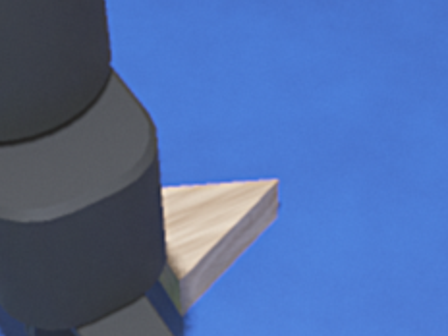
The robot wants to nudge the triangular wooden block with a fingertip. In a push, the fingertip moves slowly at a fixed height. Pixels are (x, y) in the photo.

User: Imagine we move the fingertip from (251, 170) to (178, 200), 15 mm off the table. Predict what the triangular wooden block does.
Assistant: It slides, and turns counterclockwise by about 10° (seen from above).
